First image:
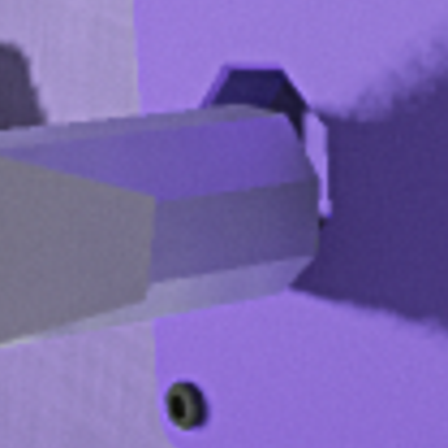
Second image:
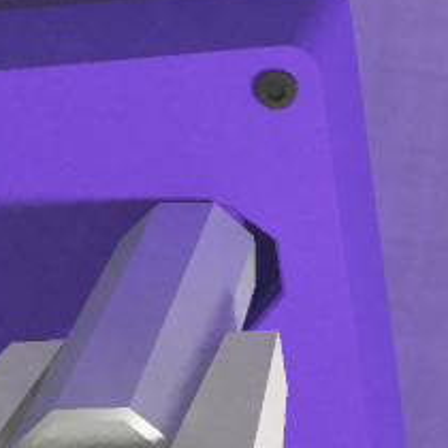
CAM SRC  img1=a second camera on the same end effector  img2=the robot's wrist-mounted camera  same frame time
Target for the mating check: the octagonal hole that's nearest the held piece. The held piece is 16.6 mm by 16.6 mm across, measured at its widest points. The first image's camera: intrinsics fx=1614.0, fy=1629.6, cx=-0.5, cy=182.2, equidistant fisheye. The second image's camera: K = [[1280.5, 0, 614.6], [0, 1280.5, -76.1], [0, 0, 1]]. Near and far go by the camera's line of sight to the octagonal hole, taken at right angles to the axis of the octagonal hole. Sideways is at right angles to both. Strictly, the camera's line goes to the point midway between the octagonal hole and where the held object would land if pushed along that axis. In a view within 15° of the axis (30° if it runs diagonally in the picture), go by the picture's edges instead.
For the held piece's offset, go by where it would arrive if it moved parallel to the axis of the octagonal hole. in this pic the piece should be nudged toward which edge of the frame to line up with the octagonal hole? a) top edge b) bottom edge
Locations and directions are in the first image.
a
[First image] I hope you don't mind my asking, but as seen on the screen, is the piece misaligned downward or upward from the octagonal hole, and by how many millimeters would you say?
Downward, 3.0 mm
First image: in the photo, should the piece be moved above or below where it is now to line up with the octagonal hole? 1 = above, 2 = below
1
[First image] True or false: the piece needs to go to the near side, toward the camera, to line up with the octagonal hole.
False
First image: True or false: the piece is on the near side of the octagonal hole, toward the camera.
True
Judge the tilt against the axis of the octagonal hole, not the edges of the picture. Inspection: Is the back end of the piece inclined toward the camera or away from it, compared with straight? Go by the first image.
The back end is inclined 3° away from the camera.
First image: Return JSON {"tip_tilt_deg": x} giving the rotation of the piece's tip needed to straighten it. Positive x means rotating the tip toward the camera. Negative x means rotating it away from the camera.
{"tip_tilt_deg": -3}
